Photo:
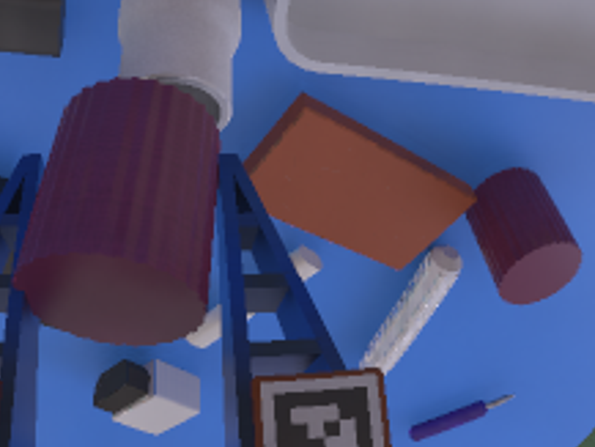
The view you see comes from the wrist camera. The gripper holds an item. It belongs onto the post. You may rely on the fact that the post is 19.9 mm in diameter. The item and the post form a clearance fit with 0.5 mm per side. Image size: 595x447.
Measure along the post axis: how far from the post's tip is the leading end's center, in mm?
5.0 mm

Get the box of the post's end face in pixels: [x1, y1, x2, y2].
[114, 75, 231, 144]

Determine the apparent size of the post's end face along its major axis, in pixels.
118 px

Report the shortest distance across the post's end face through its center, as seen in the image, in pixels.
69 px

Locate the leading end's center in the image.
(139, 137)

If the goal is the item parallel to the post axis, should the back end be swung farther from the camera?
Yes

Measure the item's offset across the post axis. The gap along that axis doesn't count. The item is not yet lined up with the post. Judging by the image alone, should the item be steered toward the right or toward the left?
Toward the right

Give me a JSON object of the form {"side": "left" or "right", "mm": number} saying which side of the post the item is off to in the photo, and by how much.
{"side": "left", "mm": 5.1}

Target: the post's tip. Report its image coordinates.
(172, 112)

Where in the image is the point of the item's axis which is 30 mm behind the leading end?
(109, 298)

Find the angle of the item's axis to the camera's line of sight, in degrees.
48.2°

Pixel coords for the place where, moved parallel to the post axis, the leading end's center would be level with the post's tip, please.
(142, 112)

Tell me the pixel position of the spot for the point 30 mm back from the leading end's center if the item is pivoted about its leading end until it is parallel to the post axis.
(120, 312)

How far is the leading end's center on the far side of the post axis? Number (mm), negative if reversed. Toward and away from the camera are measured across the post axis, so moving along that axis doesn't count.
0.9

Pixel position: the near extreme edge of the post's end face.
(177, 75)

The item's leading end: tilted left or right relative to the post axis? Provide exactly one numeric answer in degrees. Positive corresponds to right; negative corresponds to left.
3.1

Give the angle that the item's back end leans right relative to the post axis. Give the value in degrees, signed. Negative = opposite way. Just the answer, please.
-3.1
